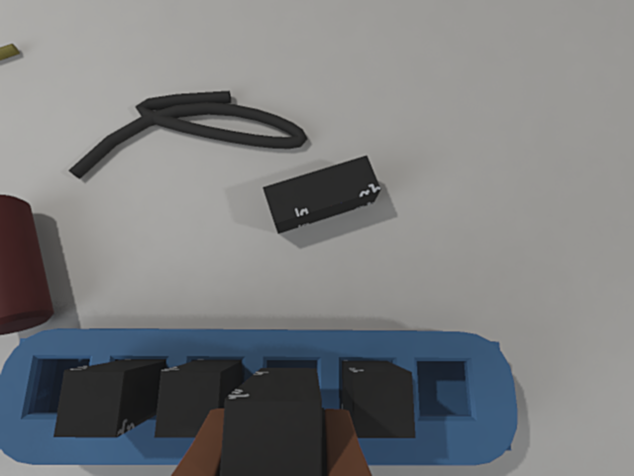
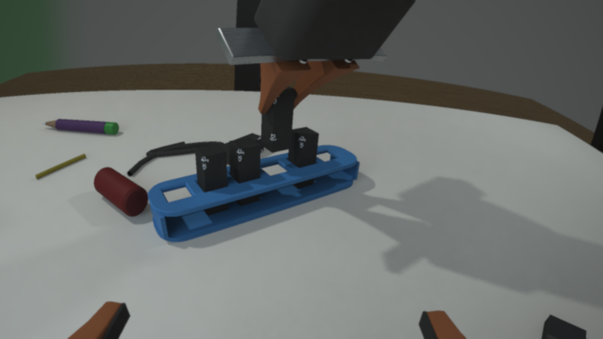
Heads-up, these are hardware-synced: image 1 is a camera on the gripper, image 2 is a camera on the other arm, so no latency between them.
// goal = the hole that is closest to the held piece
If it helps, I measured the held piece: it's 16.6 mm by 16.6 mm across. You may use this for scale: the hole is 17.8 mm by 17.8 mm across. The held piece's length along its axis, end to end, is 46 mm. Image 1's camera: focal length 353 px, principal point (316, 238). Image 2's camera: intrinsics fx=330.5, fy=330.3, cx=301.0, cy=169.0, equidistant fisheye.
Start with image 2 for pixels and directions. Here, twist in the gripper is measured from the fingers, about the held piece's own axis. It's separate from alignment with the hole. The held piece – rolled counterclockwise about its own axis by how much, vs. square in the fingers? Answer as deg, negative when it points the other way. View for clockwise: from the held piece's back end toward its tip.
0.0

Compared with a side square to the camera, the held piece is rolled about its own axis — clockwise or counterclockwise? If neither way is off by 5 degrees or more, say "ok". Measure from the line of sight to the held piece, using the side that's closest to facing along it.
Counterclockwise

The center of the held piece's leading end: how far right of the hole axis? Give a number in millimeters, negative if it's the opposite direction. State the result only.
0

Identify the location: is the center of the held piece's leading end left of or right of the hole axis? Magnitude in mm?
0 mm
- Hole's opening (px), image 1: (291, 387)
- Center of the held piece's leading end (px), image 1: (288, 398)
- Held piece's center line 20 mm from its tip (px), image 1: (283, 414)
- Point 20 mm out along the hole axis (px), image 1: (287, 399)
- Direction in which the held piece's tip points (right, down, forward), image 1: [-0.02, 0.24, 0.97]
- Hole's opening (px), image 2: (274, 167)
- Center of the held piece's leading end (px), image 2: (275, 147)
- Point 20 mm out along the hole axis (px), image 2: (275, 143)
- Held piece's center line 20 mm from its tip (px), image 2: (276, 122)
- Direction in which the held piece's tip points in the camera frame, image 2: [-0.08, 0.89, 0.45]
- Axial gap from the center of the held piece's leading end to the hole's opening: 17 mm
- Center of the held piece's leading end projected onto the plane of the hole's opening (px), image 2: (274, 167)
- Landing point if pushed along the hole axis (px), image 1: (291, 387)
